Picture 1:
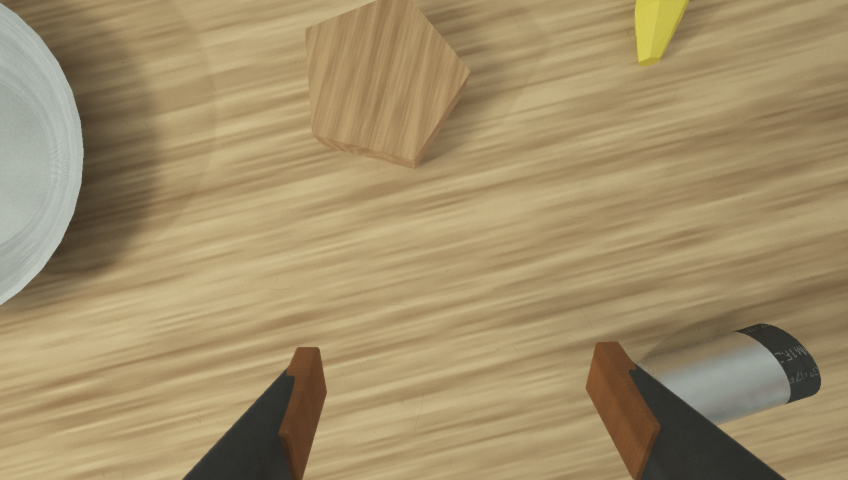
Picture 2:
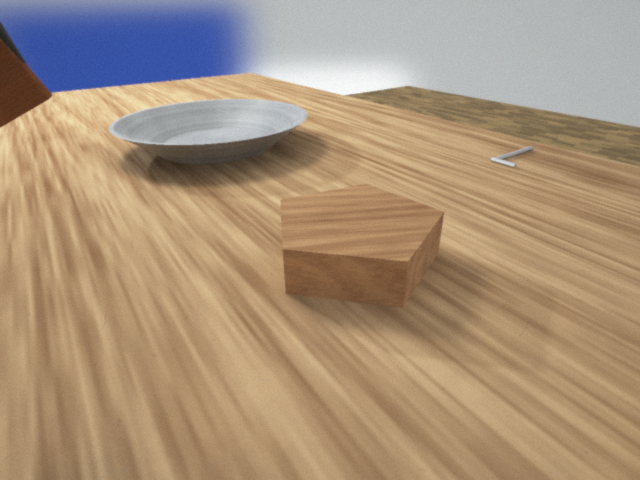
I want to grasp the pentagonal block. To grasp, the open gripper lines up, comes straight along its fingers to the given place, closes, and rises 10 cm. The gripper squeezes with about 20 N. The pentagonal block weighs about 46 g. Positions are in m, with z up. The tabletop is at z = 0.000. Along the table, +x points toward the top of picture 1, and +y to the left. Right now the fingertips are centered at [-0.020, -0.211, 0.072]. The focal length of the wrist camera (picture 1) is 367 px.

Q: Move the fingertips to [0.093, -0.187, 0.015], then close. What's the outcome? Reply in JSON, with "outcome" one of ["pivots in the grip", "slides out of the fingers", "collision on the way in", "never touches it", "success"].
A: {"outcome": "success"}

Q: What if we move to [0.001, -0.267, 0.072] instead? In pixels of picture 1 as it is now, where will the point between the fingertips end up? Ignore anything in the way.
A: [643, 295]

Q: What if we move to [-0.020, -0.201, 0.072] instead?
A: [424, 368]
